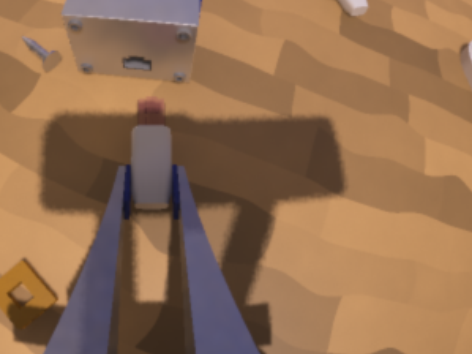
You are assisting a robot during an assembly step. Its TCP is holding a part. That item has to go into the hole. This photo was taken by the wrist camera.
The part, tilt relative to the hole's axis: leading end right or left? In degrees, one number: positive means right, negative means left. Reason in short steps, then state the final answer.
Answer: Leading end at (151, 102)
30 mm back along its center line: (151, 163)
If it were straight, that would be at (143, 165)
The difference has a component of 7.8 px right
At about 2.4 px/mm, that's 7.8 / 2.4 = 3.2 mm
Its back end leans asin(3.2 / 30) = 6° that way, so its leading end points left
Final answer: -6

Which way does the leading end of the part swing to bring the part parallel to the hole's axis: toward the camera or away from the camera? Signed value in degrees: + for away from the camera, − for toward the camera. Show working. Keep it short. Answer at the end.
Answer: Leading end at (151, 102)
30 mm back along its center line: (151, 163)
If it were straight, that would be at (143, 165)
The difference has a component of 2.2 px toward the camera
At about 0.73 px/mm, that's 2.2 / 0.73 = 3.0 mm
Its back end leans asin(3.0 / 30) = 6° that way, so its leading end points away from the camera
Final answer: -6

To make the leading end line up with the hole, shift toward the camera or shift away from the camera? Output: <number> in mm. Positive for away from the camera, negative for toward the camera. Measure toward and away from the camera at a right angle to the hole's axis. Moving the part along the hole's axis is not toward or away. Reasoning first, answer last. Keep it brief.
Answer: Leading end at (151, 102), hole at (136, 64)
Gap along the axis ≈ 17.7 mm
Pushed straight in, it lands at (155, 70)
Its miss has a component of 3.0 px away from the camera
Scale that way ≈ 1.14 px/mm
Offset = 3.0 / 1.14 = 2.6 mm
Final answer: -2.6

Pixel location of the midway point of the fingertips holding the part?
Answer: (151, 173)

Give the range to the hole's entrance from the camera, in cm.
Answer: 17.3 cm

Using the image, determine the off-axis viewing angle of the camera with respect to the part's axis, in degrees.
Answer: 57°

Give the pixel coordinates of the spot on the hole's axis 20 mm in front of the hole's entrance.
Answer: (130, 101)

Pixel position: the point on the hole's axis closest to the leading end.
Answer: (131, 96)
